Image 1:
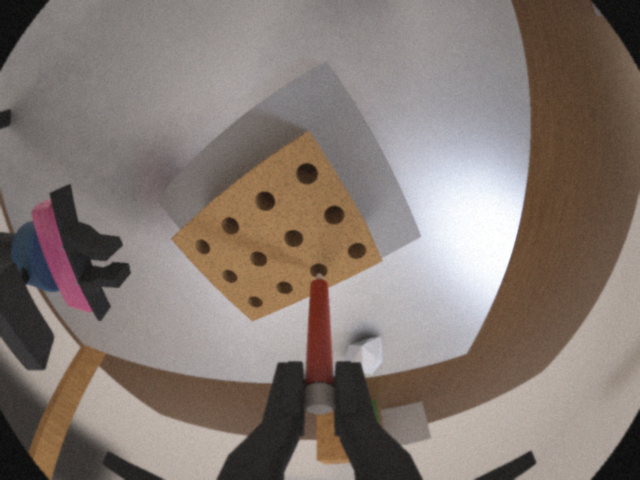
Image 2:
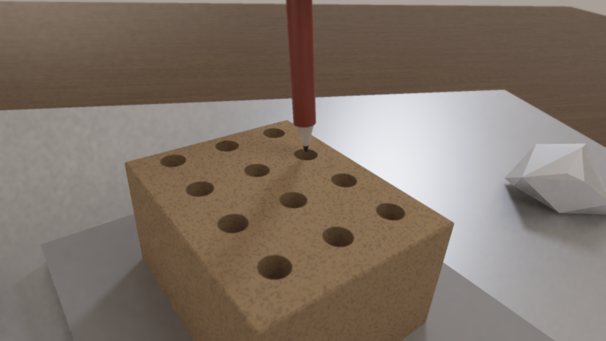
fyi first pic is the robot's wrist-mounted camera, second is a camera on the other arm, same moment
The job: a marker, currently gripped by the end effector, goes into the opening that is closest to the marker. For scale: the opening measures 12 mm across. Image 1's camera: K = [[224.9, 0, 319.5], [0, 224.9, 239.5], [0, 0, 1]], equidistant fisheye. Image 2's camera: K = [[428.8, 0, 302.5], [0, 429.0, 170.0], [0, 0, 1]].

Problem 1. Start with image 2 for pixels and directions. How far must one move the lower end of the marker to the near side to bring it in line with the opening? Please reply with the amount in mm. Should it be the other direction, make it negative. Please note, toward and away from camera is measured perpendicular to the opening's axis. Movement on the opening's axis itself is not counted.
0.3
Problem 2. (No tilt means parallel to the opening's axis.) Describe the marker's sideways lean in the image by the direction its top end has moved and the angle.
Left, 5.3°
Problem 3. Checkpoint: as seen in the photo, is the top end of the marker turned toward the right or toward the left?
left
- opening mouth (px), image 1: (318, 270)
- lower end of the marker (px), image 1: (319, 272)
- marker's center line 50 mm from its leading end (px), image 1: (319, 326)
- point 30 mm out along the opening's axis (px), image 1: (318, 302)
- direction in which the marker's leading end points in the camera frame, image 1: [0.00, -0.40, 0.92]
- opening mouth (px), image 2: (305, 154)
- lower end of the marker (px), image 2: (306, 151)
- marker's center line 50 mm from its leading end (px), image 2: (301, 52)
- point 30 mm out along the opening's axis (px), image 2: (309, 98)
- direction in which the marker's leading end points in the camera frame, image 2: [0.04, 0.85, 0.52]
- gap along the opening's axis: 1.4 mm
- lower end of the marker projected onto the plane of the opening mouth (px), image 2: (305, 154)
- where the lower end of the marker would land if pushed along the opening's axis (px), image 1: (319, 271)
